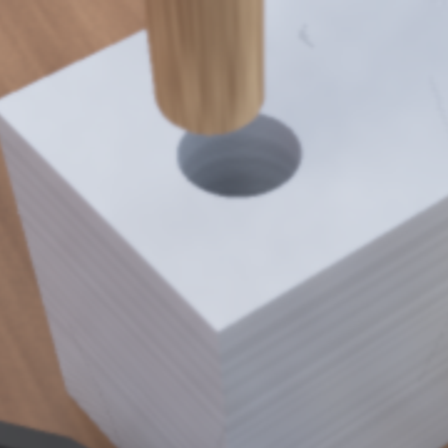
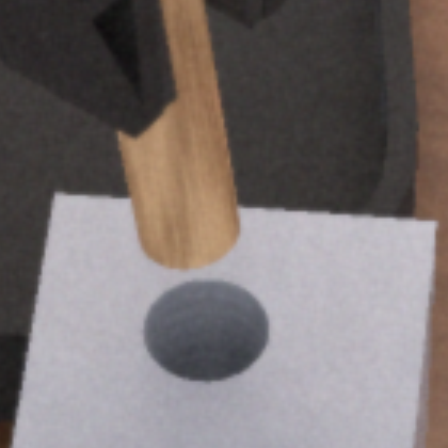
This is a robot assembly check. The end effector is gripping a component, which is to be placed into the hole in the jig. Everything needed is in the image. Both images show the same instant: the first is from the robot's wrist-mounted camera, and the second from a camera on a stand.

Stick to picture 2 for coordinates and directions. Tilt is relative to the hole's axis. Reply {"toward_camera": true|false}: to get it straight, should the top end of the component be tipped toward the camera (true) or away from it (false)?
{"toward_camera": true}
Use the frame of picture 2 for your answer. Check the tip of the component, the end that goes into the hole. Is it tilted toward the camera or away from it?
Toward the camera
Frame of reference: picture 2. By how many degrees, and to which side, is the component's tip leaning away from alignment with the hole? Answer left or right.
5 degrees, right
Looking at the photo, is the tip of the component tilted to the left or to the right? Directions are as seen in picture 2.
To the right.
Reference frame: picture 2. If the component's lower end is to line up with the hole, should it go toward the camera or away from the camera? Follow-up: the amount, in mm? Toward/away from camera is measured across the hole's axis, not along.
toward, 3 mm
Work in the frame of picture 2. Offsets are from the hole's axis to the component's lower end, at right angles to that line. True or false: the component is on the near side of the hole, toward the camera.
False
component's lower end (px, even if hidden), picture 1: (210, 100)
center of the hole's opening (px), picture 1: (239, 153)
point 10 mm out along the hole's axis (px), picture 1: (233, 34)
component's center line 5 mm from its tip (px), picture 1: (206, 41)
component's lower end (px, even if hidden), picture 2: (190, 237)
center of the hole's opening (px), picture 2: (206, 330)
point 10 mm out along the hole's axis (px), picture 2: (203, 249)
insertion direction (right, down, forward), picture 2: [0.05, 0.51, 0.86]
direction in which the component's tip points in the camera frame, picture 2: [0.14, 0.57, 0.81]
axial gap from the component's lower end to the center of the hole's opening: 7 mm
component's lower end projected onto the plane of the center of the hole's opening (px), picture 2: (192, 294)
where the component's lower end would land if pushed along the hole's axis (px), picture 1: (216, 181)
